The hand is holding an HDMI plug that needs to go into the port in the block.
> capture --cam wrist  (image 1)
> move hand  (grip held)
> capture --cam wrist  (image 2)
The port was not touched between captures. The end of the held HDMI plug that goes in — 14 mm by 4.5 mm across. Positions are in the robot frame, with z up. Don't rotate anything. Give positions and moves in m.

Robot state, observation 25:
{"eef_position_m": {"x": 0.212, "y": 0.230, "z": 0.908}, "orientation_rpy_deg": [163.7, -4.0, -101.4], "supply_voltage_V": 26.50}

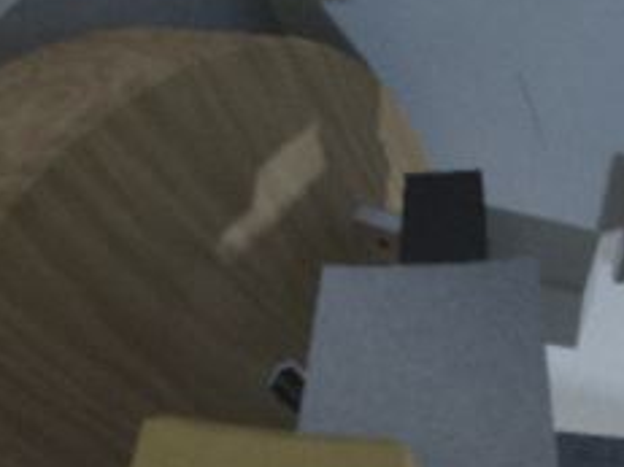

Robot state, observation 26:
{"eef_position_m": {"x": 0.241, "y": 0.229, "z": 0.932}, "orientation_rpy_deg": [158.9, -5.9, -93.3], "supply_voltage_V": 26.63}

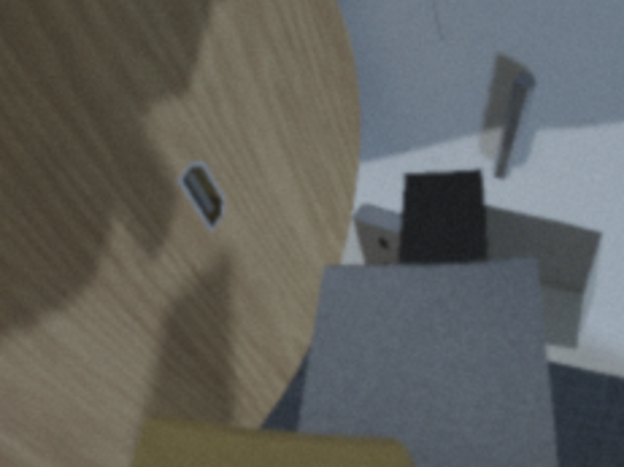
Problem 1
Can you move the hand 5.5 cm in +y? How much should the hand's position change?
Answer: {"x": 0.000, "y": 0.055, "z": 0.000}
